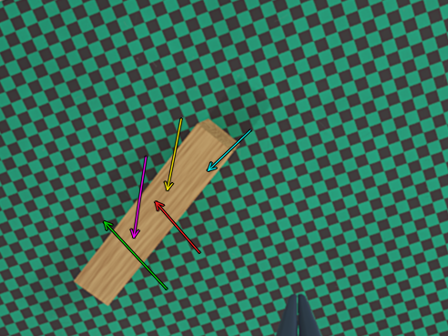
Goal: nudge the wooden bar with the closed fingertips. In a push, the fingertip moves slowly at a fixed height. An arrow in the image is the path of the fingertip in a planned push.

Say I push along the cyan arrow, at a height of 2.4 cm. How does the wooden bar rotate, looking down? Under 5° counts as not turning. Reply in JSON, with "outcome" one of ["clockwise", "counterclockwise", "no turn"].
{"outcome": "no turn"}
